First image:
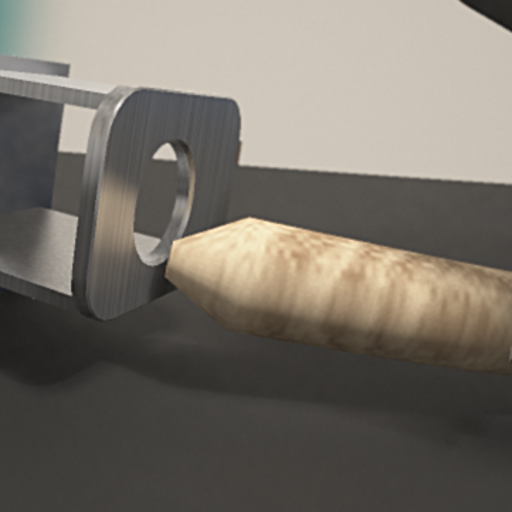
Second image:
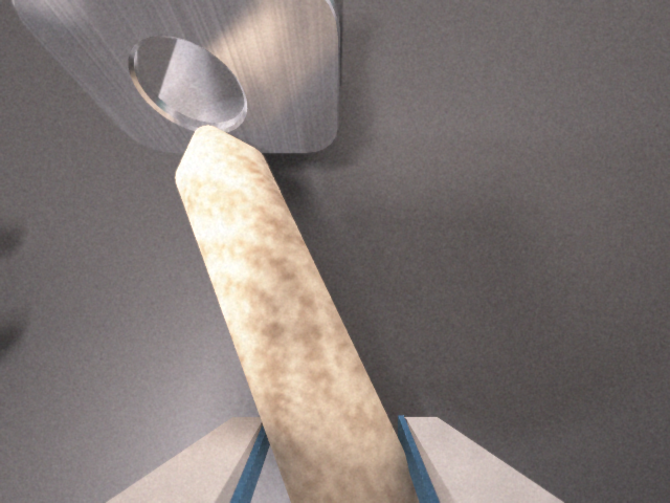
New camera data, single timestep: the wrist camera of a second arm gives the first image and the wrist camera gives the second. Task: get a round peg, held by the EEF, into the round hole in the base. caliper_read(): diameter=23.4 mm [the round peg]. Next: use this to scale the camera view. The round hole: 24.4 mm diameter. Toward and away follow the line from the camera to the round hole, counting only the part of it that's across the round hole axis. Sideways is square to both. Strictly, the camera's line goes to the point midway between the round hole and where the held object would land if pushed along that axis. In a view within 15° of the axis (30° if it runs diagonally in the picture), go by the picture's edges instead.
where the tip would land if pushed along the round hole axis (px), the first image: [157, 255]
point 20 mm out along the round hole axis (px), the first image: [259, 224]
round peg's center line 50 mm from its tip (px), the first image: [399, 305]
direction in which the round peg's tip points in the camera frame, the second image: [-0.44, -0.86, 0.26]
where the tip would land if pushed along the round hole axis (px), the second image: [209, 128]
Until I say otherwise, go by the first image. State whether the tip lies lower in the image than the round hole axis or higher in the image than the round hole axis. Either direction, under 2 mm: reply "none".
lower
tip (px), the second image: [207, 136]
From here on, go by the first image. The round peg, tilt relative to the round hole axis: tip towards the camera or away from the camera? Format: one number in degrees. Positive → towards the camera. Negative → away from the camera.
26
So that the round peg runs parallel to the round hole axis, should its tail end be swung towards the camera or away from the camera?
towards
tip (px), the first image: [169, 259]
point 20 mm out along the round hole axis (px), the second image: [175, 158]
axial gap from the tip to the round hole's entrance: 3 mm
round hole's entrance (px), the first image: [166, 202]
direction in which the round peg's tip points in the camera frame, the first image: [-0.97, -0.23, -0.11]
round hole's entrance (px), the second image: [192, 93]
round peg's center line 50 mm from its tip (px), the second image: [275, 296]
